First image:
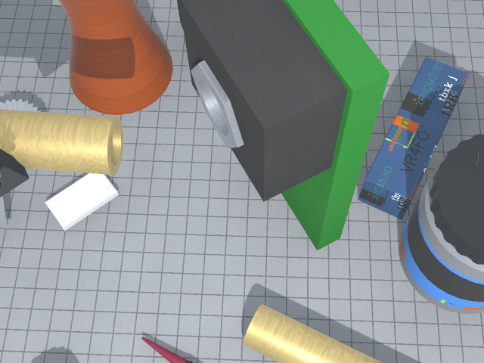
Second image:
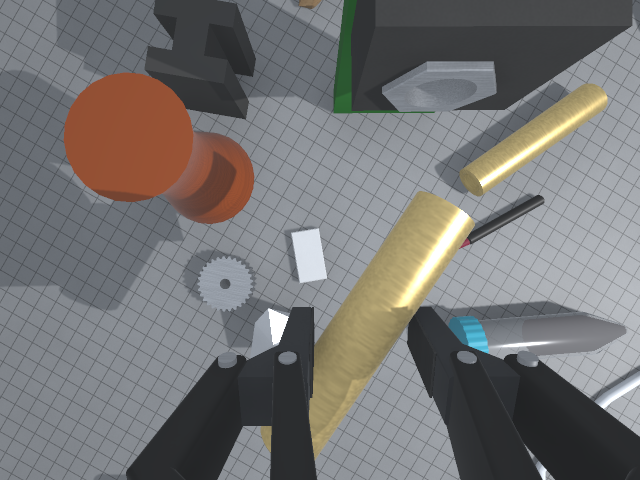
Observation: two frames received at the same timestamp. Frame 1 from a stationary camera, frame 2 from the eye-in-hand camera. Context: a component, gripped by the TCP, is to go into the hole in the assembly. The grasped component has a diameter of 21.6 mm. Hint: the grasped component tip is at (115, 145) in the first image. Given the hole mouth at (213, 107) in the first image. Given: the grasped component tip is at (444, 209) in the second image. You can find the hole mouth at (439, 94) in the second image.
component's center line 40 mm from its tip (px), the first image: (11, 139)
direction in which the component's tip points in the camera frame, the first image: [0.99, 0.07, -0.08]
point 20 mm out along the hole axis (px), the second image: (439, 151)
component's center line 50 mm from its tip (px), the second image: (362, 331)
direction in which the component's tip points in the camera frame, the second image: [0.55, -0.83, -0.03]
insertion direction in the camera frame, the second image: [-0.01, -1.00, -0.02]
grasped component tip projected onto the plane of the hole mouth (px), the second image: (444, 87)
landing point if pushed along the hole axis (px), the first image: (212, 100)
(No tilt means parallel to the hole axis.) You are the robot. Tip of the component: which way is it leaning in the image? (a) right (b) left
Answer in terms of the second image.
a
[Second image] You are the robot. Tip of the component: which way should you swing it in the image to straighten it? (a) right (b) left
b
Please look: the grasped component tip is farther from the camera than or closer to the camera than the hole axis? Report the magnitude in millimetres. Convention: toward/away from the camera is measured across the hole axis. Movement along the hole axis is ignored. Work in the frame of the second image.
closer, 4.9 mm
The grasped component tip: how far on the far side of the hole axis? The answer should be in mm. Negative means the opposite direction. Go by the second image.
-4.9
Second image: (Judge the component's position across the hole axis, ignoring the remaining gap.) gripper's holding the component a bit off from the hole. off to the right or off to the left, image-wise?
to the right
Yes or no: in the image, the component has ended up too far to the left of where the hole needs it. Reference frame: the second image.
No
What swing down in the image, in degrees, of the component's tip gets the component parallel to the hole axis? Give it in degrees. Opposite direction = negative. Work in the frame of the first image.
-28
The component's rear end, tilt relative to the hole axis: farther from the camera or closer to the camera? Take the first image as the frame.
farther
